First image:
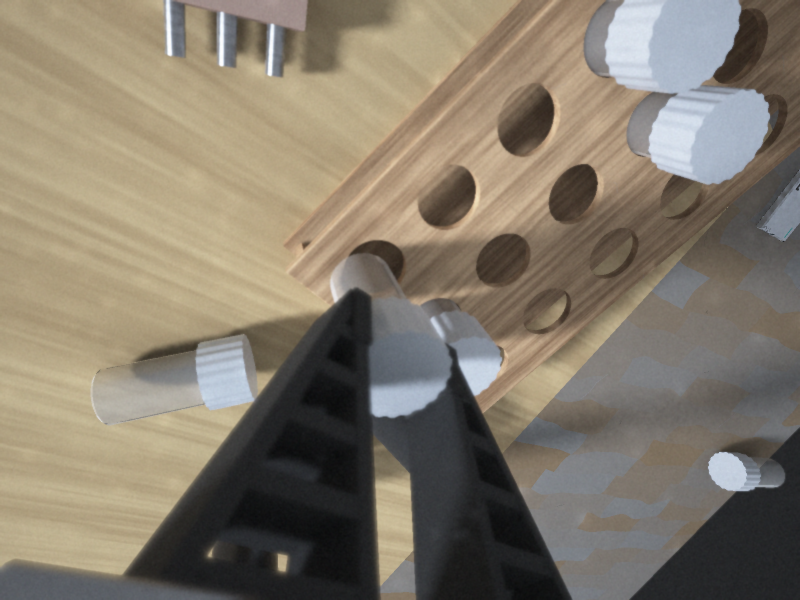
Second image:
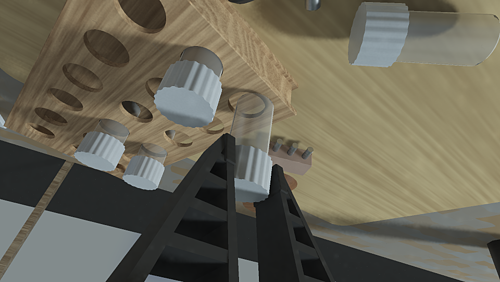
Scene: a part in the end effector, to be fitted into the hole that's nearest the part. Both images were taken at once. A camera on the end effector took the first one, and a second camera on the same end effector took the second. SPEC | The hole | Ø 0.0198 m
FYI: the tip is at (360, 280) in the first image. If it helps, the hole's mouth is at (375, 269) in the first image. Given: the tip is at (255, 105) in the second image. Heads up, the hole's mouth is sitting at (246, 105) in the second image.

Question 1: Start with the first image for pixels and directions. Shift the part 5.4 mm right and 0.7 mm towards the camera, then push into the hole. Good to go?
Yes. It's already straight, so go ahead.
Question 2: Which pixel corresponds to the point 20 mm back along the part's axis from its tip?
(374, 313)
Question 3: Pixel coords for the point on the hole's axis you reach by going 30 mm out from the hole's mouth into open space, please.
(400, 320)
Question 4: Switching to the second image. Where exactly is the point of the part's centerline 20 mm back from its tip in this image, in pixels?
(249, 136)
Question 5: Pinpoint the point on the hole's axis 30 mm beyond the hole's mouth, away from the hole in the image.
(236, 154)
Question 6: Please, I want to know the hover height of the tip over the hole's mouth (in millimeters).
1.0 mm
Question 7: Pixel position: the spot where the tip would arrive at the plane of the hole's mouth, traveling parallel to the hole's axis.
(255, 103)
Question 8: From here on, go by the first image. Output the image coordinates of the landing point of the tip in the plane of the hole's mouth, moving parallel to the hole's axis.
(360, 278)
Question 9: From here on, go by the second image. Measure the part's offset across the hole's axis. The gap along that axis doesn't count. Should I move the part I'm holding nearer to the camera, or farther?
I should move it farther.
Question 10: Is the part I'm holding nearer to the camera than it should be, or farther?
It's nearer than it should be.
